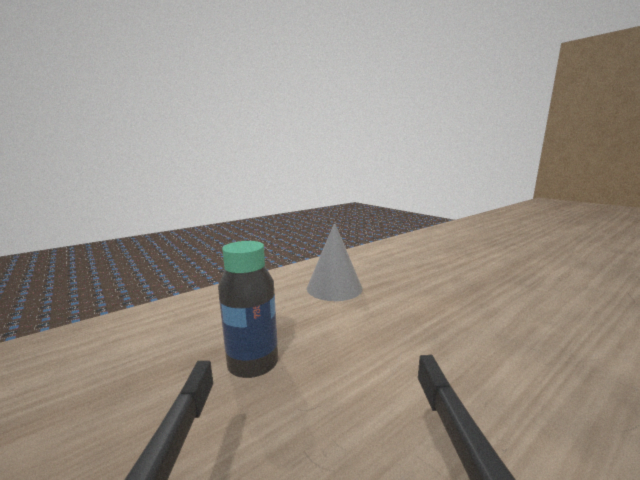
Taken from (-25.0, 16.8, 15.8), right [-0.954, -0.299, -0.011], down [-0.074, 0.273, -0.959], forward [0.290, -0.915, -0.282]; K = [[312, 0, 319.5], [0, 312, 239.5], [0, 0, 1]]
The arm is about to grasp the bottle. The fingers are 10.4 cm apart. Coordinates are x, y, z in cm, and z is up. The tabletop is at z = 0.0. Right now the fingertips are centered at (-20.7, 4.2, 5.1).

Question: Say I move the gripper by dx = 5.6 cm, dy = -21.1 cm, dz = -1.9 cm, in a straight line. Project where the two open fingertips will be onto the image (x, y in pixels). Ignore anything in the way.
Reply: (282, 258) and (369, 257)

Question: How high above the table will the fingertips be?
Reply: 3.2 cm

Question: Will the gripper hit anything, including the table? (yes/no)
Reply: yes
